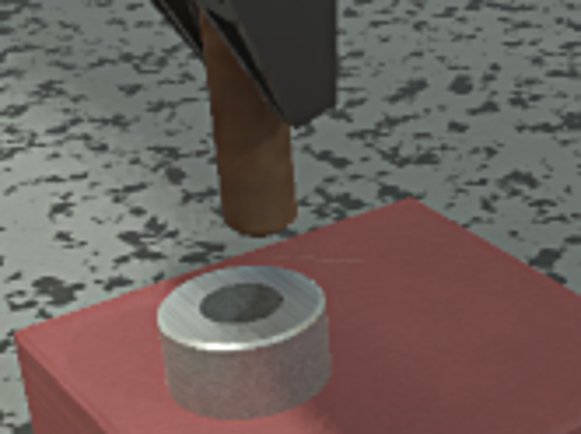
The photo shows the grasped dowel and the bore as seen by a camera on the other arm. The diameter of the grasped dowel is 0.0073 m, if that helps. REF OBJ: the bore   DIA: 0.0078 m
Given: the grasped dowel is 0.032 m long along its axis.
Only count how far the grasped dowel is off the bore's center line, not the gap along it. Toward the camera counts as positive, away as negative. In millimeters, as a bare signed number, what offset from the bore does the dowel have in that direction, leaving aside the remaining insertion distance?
-10
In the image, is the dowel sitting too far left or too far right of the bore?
Right
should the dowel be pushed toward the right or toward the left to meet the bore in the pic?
toward the left
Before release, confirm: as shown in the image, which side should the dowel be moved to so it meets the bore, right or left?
Left
